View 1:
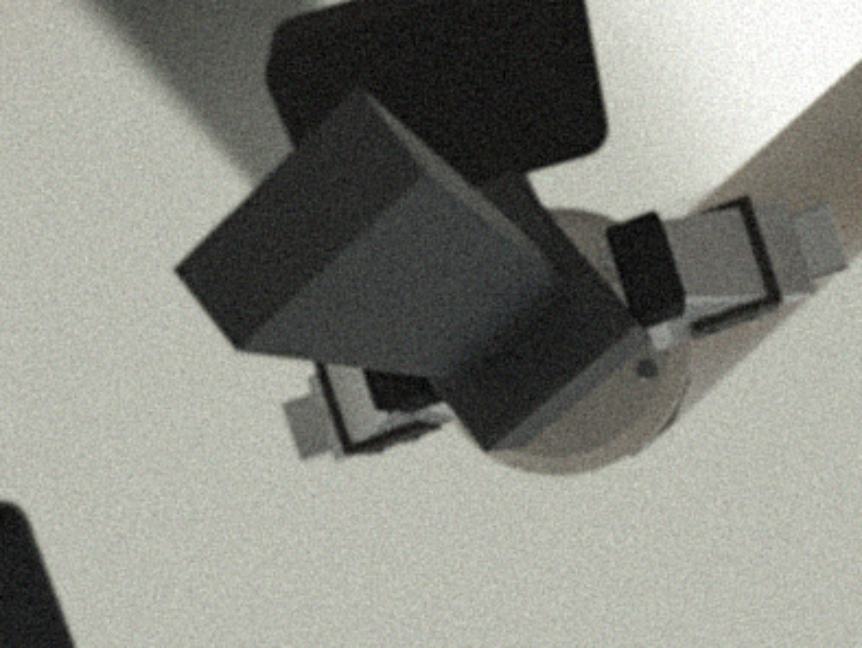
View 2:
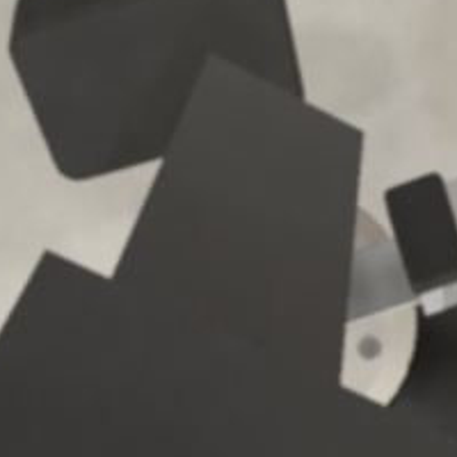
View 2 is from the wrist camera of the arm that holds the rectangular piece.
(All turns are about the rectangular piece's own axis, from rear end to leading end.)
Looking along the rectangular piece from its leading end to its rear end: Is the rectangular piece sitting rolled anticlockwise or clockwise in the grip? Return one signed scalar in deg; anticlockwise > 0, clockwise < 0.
20
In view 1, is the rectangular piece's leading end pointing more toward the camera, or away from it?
Toward
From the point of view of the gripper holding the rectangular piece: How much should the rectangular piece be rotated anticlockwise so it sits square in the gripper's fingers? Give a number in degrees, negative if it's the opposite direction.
20
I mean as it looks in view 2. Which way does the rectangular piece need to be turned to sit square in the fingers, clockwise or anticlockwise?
Anticlockwise
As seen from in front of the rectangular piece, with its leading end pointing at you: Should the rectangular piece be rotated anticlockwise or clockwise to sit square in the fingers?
Clockwise
